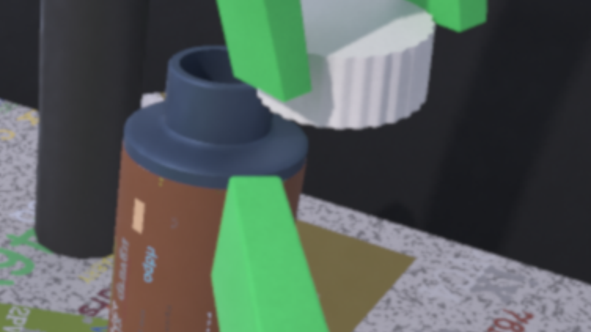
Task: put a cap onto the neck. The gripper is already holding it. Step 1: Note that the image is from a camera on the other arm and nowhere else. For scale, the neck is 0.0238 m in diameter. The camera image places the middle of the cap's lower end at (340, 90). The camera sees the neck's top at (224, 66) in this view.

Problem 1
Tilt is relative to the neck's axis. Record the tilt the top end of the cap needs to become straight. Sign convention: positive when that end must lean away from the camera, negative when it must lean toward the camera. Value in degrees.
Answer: 4°

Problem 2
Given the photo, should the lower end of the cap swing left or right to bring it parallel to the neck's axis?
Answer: left

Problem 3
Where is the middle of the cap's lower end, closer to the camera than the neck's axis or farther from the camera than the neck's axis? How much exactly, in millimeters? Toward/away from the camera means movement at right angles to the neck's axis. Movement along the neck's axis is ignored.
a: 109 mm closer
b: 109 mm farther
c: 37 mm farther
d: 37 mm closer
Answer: d

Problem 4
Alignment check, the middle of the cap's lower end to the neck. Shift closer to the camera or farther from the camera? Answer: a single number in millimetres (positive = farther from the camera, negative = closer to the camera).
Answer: +37
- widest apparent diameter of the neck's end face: 107 px
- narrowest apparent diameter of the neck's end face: 40 px
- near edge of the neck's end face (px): (219, 86)
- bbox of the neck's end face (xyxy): [171, 46, 277, 87]
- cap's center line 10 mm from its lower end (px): (344, 39)
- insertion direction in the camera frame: [-0.02, 0.85, 0.53]
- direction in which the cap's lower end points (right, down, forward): [0.08, 0.82, 0.56]
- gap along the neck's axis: 13 mm
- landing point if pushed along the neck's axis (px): (329, 152)
